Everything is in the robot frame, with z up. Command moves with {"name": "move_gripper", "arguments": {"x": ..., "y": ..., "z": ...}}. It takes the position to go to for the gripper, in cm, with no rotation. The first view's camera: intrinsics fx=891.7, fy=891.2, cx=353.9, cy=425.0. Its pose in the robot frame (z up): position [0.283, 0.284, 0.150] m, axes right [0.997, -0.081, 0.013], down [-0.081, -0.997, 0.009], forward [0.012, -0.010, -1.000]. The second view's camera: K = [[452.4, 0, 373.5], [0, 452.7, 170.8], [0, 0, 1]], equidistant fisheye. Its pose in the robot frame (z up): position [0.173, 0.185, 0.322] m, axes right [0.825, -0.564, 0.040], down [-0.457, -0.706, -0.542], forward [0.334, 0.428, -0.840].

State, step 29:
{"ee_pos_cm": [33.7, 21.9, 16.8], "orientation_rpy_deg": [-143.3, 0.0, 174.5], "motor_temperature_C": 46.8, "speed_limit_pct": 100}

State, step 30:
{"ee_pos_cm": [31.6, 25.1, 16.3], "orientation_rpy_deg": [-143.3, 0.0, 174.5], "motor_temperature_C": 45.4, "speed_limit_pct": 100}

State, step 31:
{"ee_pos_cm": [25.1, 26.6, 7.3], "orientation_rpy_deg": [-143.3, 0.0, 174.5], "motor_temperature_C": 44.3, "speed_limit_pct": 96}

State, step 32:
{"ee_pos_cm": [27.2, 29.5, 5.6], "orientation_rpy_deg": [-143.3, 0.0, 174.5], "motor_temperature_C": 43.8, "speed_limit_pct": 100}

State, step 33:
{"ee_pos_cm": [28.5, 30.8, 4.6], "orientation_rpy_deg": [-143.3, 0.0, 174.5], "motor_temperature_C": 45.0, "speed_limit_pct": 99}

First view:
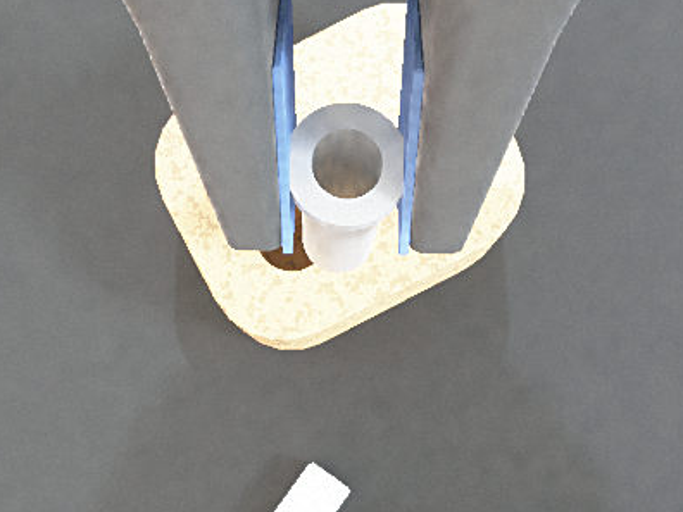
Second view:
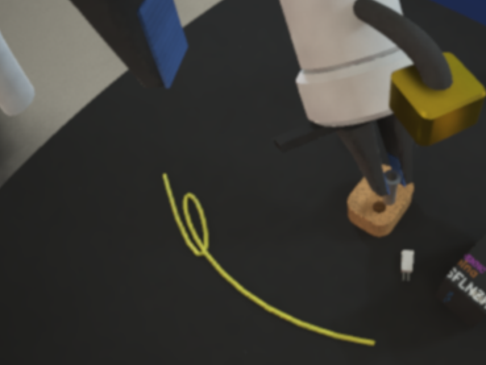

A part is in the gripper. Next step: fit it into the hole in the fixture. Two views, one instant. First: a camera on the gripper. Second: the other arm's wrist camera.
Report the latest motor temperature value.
45.0 C
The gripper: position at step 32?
[27.2, 29.5, 5.6]
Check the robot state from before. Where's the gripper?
[28.5, 30.8, 4.6]
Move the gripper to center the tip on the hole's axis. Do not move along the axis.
{"name": "move_gripper", "arguments": {"x": 27.8, "y": 31.1, "z": 4.6}}
